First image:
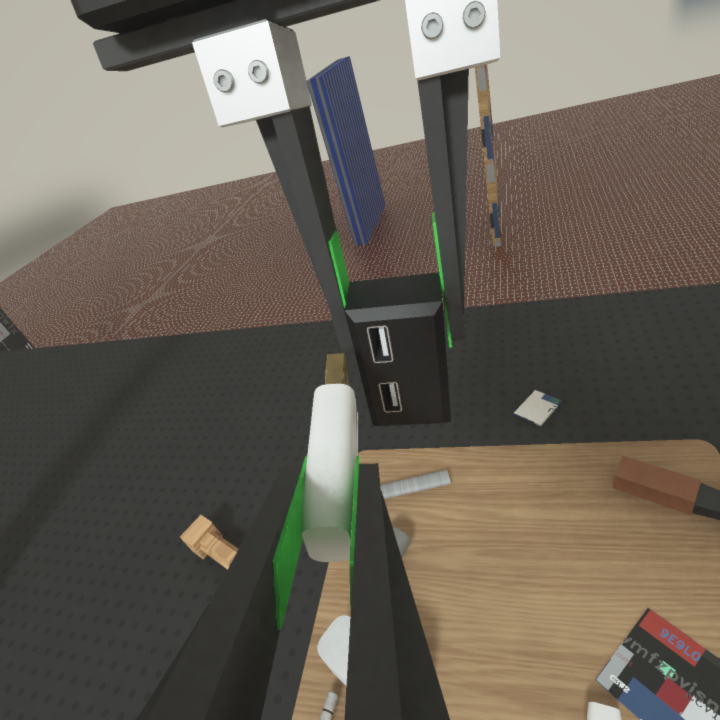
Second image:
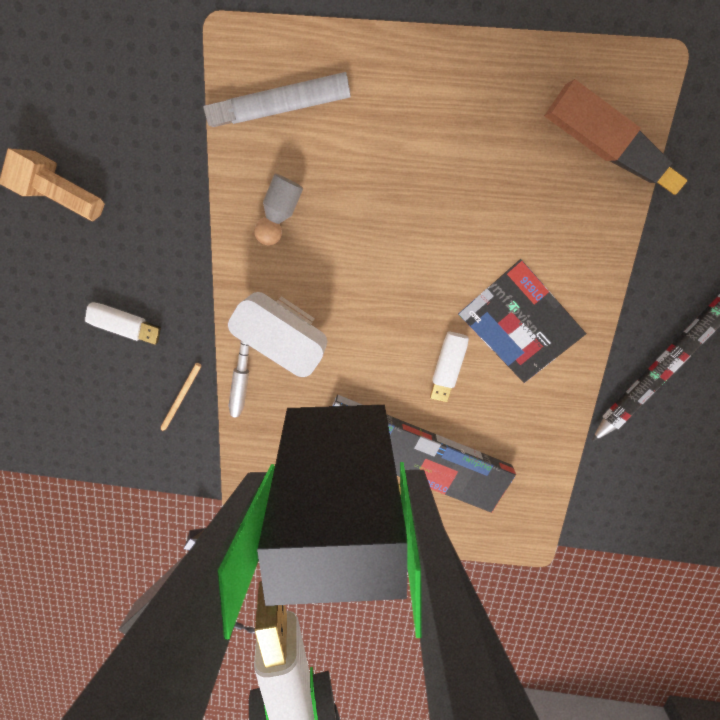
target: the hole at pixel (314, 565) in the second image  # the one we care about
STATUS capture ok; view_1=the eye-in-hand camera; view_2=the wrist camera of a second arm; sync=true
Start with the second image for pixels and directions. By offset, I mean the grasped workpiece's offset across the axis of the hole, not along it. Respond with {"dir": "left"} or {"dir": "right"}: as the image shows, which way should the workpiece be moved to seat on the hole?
{"dir": "right"}
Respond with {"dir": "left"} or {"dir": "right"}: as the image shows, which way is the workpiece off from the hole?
{"dir": "left"}
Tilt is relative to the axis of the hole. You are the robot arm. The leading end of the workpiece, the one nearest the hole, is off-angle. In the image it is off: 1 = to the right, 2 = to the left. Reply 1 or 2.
2
